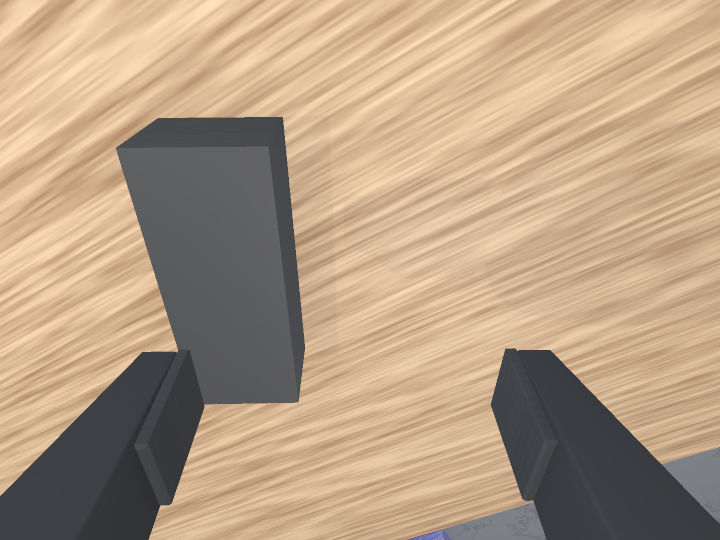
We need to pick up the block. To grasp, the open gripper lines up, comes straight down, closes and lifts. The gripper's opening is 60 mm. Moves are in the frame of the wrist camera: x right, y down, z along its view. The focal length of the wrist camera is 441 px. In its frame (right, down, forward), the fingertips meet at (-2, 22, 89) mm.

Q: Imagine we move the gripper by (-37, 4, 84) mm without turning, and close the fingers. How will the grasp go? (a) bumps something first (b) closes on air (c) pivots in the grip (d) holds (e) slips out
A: d

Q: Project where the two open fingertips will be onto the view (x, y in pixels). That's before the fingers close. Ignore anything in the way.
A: (181, 336) and (336, 335)

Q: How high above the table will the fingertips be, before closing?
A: 6 mm

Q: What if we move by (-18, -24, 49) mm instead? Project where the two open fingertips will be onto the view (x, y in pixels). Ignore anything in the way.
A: (198, 262) and (391, 262)

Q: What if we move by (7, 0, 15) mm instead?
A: (250, 362) and (504, 360)

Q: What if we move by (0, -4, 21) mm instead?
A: (229, 341) and (470, 340)

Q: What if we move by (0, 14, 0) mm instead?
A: (197, 448) and (496, 445)

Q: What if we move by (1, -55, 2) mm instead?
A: (207, 108) and (500, 110)

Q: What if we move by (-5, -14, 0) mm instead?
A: (173, 309) and (472, 308)
